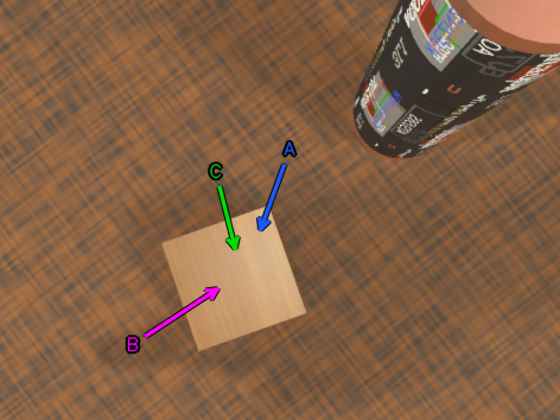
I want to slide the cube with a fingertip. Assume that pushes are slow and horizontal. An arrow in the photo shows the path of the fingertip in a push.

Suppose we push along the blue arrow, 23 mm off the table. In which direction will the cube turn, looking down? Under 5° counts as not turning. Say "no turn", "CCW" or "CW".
no turn

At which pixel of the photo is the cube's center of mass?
(240, 273)

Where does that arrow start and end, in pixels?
From (284, 165) to (260, 229)
